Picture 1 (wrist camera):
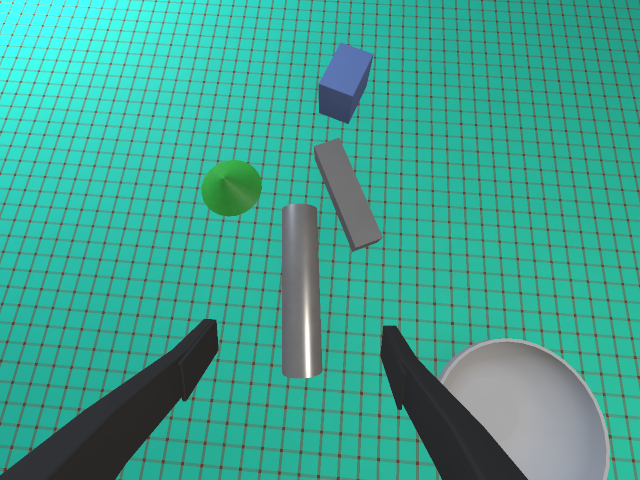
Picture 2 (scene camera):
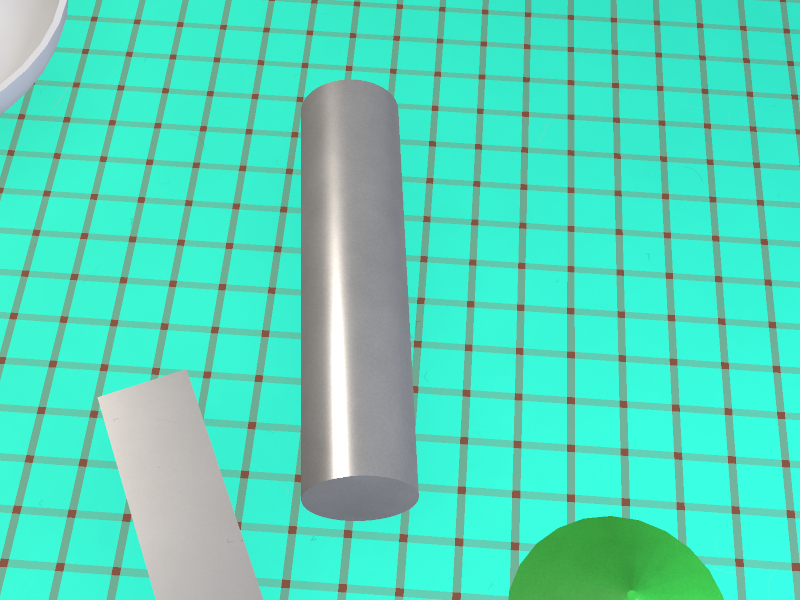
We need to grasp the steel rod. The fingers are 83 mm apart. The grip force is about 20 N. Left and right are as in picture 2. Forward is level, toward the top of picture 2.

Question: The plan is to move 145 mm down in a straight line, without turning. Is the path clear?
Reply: Yes.
